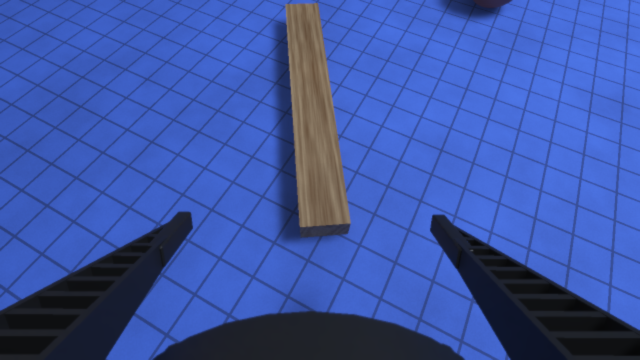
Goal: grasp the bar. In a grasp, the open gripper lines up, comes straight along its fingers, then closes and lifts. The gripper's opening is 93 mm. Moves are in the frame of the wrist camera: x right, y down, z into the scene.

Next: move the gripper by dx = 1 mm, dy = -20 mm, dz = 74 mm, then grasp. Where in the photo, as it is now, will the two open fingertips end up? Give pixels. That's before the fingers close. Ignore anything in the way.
(241, 172) and (392, 174)

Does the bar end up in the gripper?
Yes
